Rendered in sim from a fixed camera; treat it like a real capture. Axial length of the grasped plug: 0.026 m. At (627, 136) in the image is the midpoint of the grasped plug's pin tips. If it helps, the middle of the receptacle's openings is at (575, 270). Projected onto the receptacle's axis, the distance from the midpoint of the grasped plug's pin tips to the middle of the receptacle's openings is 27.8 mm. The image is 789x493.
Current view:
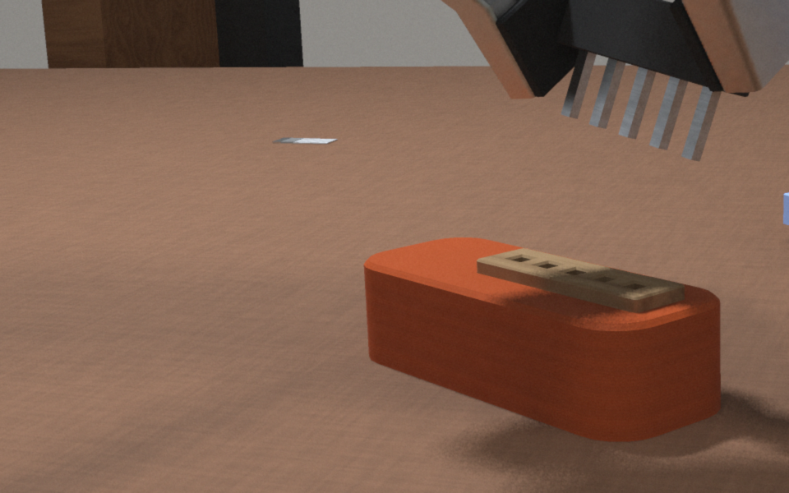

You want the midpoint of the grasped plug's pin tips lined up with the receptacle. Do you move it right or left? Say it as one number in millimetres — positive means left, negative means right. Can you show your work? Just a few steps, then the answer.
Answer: Leading end at (627, 136), receptacle at (575, 270)
Gap along the axis ≈ 27.8 mm
Pushed straight in, it lands at (629, 281)
Its miss has a component of 53.6 px right
Scale that way ≈ 5.22 px/mm
Offset = 53.6 / 5.22 = 10.3 mm
So: 10.3
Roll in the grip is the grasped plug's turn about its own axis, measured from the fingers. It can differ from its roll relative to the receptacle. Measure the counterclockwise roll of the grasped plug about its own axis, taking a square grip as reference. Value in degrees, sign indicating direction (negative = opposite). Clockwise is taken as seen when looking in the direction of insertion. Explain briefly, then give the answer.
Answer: Across its leading end, its midline runs from (565, 115) to (695, 160)
Square in the fingers, that would run from (568, 115) to (691, 160)
So it's rolled about 3° counterclockwise
So: 3
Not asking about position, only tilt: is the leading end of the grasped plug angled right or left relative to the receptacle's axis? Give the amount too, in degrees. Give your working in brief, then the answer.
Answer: Leading end at (627, 136)
20 mm back along its center line: (658, 32)
If it were straight, that would be at (625, 28)
The difference has a component of 33.4 px right
At about 5.54 px/mm, that's 33.4 / 5.54 = 6.0 mm
Its rear end leans asin(6.0 / 20) = 17° that way, so its leading end points left
So: Left, 17 deg
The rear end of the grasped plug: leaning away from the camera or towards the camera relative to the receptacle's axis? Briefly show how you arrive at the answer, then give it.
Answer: If it were straight, the grasped plug would be seen about 81° from end-on
It's seen about 86° from end-on
Its rear end leans 86 - 81 = 5° away from the camera, so its leading end points towards the camera
So: Away
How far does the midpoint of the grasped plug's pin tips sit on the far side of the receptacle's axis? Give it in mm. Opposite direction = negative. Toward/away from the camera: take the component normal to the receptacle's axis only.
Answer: -9.1
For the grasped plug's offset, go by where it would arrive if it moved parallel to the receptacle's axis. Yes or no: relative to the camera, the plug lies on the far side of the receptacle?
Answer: No
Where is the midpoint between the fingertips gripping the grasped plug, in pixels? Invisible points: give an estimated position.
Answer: (658, 58)
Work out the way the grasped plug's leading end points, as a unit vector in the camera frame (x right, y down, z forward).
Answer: [-0.26, 0.95, 0.18]
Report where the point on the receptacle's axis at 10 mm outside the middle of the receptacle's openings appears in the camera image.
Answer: (574, 221)
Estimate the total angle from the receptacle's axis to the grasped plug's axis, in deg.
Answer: 18 deg
